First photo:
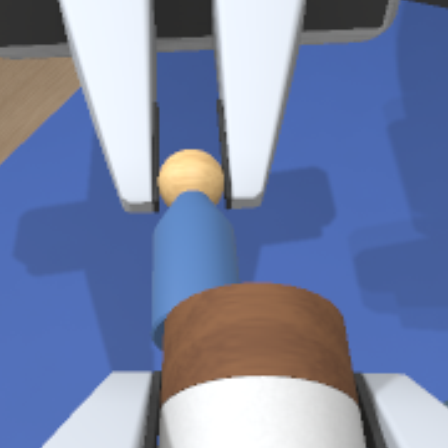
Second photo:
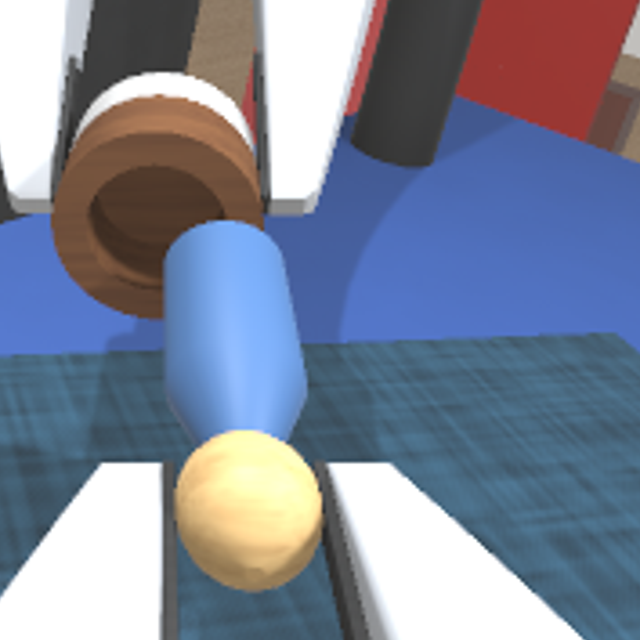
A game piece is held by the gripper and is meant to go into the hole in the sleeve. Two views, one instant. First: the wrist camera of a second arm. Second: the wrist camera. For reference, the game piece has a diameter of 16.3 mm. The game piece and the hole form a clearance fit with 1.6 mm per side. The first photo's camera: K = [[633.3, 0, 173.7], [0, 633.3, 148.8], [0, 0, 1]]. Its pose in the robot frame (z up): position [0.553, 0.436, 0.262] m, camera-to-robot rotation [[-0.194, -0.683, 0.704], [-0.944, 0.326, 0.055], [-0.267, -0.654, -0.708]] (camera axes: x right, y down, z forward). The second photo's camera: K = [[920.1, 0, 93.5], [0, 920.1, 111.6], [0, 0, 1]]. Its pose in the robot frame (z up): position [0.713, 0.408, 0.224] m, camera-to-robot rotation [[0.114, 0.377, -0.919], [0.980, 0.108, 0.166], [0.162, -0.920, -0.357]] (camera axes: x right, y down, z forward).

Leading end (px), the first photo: [198, 336]
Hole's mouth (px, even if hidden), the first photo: [253, 330]
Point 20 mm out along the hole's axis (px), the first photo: [247, 231]
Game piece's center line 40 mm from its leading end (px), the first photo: [191, 179]
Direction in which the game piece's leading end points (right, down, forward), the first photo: [0.01, 0.64, -0.77]
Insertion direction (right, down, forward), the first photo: [-0.03, 0.72, -0.69]
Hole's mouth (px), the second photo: [156, 229]
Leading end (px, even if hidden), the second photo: [223, 268]
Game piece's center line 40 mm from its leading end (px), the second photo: [248, 517]
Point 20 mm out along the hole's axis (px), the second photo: [147, 311]
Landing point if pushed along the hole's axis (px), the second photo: [223, 262]
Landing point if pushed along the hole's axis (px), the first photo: [198, 344]
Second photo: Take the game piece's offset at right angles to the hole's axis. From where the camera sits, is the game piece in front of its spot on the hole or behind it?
behind
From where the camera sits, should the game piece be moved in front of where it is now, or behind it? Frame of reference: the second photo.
in front
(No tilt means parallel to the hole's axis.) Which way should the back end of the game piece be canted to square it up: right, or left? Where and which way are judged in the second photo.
It should be canted left.
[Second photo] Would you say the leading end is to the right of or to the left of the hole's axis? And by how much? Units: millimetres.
Right, 9.3 mm
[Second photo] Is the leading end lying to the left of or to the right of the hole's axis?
Right
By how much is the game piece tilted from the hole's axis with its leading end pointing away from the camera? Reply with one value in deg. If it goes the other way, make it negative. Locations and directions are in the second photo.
-6.3
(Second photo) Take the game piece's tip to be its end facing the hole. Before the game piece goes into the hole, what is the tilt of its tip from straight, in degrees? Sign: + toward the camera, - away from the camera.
+6.3°
